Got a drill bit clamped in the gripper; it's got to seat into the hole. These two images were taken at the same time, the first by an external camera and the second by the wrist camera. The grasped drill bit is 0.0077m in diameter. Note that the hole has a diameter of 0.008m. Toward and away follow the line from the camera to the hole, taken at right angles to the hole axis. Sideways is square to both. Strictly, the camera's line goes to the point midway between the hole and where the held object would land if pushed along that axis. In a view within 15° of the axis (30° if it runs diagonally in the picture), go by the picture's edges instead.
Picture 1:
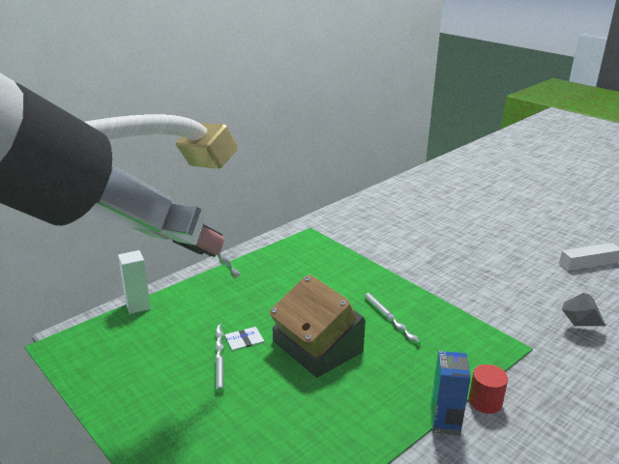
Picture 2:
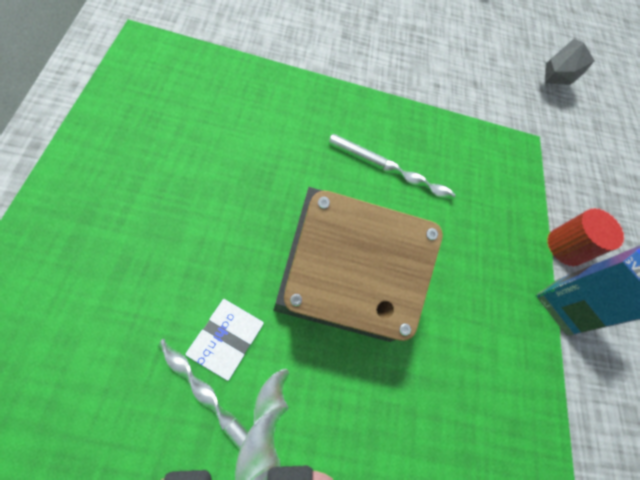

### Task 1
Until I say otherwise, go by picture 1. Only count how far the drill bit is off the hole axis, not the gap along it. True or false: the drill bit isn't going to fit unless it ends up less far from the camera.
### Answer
True
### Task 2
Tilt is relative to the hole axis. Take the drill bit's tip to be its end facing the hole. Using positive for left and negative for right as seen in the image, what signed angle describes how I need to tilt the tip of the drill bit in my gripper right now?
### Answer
4°
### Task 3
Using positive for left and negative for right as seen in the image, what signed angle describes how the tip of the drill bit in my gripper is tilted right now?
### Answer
-4°
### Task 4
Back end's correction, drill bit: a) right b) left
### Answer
a
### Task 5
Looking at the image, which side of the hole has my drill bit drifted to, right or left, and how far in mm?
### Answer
Left, 27.4 mm
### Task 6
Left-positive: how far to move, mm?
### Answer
-27.4 mm
